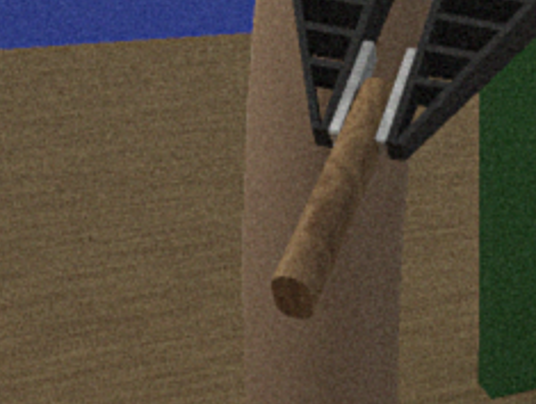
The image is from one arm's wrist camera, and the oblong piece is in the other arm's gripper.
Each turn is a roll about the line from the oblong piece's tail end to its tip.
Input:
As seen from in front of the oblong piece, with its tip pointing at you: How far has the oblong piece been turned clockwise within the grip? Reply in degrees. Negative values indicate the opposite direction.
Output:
0.0
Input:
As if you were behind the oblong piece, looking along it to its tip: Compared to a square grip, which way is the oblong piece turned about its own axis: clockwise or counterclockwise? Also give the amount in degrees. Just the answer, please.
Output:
0.0°
